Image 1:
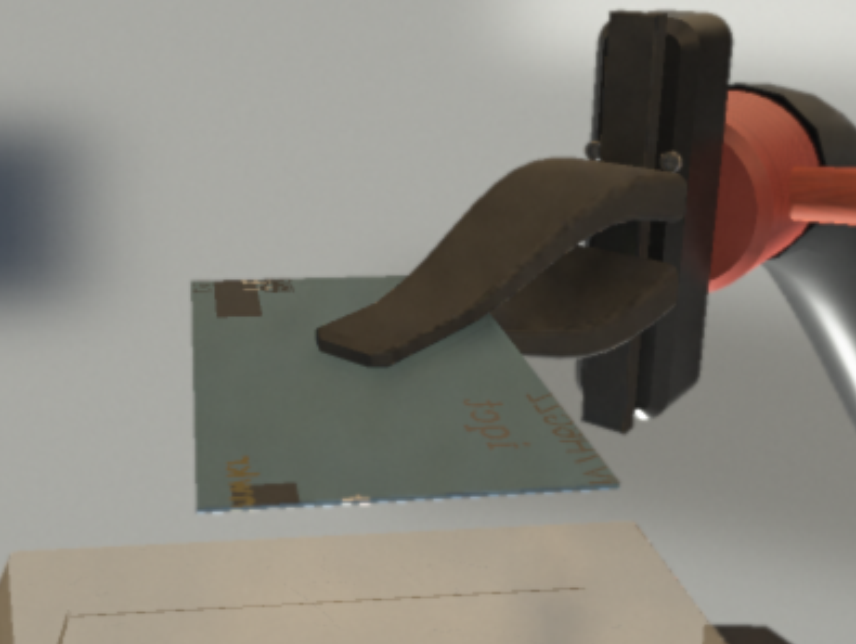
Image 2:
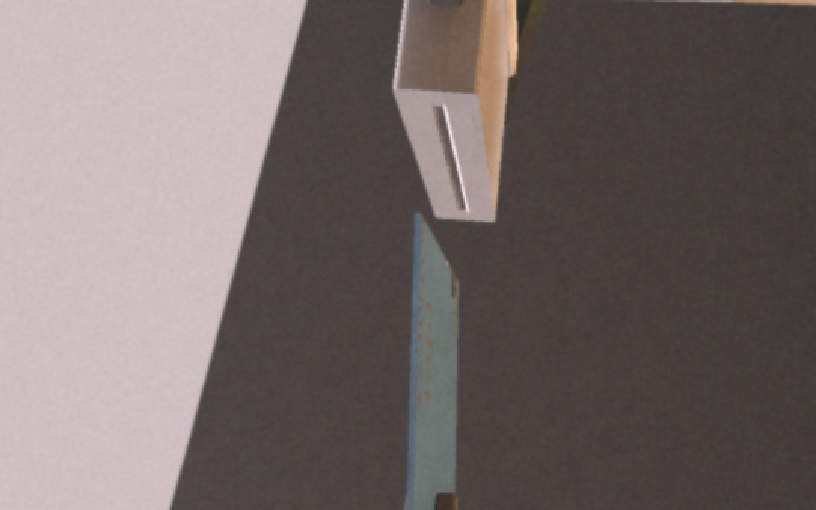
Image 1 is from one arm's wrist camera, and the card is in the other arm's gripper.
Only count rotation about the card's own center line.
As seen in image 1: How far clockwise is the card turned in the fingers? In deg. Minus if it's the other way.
1
